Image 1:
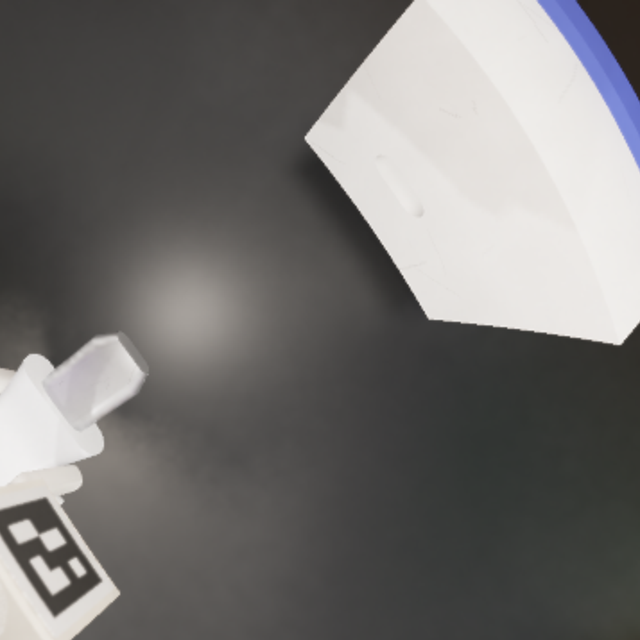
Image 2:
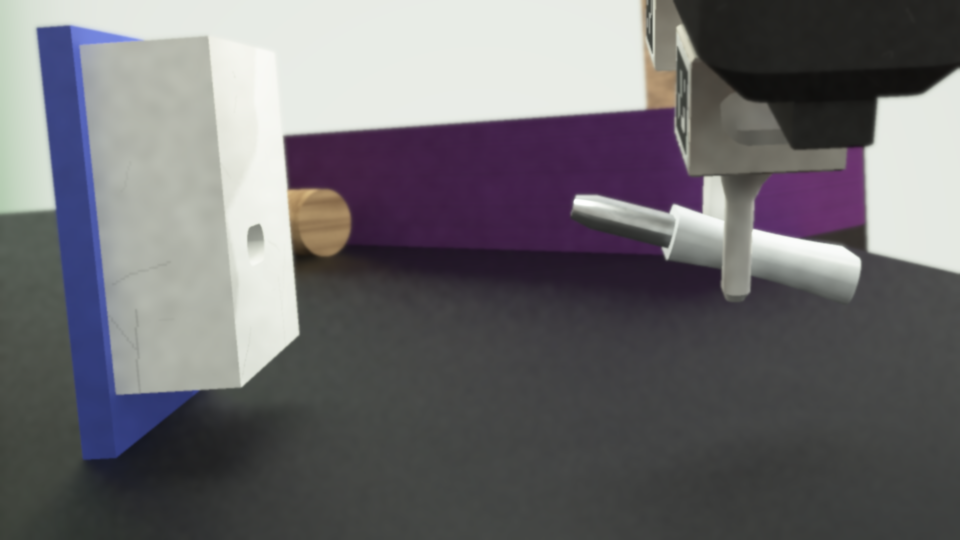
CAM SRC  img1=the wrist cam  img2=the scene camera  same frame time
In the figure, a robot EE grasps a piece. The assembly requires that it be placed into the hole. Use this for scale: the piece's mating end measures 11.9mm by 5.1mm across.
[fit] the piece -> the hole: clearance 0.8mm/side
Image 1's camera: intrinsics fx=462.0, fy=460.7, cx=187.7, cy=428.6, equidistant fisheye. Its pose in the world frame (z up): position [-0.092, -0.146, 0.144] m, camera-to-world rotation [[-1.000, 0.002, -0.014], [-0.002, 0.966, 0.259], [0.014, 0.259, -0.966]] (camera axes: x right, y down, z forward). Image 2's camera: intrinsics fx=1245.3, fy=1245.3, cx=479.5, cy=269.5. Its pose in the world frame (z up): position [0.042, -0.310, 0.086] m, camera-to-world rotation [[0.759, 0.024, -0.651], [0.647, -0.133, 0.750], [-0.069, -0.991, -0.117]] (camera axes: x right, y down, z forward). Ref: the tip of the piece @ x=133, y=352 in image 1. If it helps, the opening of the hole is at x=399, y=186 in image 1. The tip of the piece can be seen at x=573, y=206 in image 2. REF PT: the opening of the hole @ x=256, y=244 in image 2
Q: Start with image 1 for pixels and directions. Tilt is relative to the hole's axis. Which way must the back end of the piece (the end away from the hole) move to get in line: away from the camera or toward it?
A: Toward it
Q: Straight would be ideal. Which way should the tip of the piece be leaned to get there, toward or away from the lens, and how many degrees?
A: Away from the lens, 18°
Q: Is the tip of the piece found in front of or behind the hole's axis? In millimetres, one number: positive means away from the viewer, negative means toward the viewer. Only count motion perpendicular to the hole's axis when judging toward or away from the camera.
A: -3
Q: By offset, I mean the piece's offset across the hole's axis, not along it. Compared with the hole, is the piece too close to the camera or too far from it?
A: Too close
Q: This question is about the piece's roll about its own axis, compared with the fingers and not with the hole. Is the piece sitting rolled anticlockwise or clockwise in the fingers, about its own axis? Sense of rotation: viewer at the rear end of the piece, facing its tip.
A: Clockwise
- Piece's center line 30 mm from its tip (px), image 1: x=22, y=436
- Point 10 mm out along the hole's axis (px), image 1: x=360, y=212
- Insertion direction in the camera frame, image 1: [0.79, -0.60, -0.15]
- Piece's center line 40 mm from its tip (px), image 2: x=803, y=264
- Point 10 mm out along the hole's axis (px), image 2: x=312, y=240
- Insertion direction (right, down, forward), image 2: [-1.00, 0.06, 0.05]
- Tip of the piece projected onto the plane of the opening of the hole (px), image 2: x=249, y=228
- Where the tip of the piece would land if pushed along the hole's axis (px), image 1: x=394, y=163
